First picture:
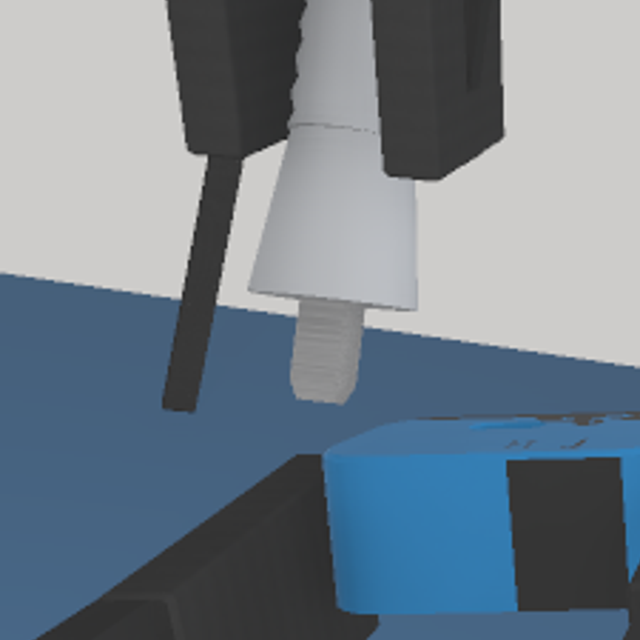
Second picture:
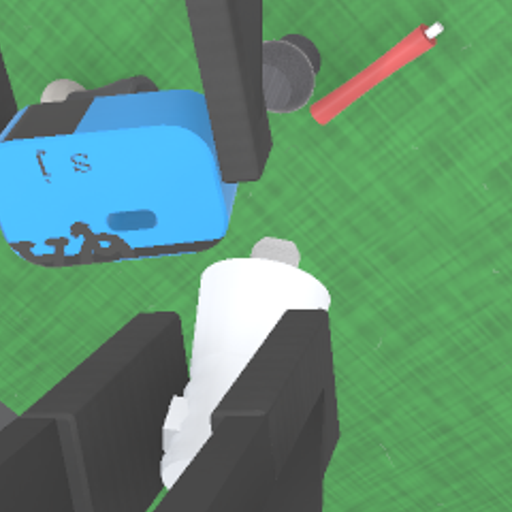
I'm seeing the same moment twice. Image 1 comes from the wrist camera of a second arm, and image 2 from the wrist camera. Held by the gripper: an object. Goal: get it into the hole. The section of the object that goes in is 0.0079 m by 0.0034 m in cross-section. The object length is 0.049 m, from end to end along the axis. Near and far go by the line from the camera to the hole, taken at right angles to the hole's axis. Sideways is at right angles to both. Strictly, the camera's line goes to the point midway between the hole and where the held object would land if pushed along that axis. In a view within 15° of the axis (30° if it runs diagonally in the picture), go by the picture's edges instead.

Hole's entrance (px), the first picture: [507, 425]
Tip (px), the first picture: [320, 401]
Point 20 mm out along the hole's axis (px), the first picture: [493, 242]
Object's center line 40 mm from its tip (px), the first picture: [362, 57]
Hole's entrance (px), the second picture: [132, 221]
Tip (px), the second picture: [278, 244]
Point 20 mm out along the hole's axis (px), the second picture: [105, 286]
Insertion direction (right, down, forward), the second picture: [-0.10, -0.56, 0.82]
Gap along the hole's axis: 2 mm
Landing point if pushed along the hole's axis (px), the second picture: [279, 237]
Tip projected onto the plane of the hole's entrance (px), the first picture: [322, 421]

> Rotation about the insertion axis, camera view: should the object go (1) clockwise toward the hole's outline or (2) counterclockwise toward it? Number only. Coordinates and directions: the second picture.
2

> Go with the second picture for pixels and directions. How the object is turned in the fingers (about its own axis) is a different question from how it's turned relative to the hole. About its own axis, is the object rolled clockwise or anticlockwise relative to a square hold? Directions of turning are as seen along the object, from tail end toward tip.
Clockwise

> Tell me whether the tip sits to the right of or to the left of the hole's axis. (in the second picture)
Right

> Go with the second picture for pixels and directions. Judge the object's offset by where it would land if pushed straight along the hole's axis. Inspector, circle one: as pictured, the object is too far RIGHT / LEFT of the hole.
Right

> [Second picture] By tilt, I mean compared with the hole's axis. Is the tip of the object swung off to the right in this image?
Yes.

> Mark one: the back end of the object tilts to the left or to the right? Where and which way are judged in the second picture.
left

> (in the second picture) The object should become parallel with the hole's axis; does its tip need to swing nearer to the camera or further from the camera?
Further

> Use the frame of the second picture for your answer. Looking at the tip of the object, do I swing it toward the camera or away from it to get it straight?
Away

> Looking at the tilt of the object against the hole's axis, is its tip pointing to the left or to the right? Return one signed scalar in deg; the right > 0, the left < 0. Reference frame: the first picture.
-11.4
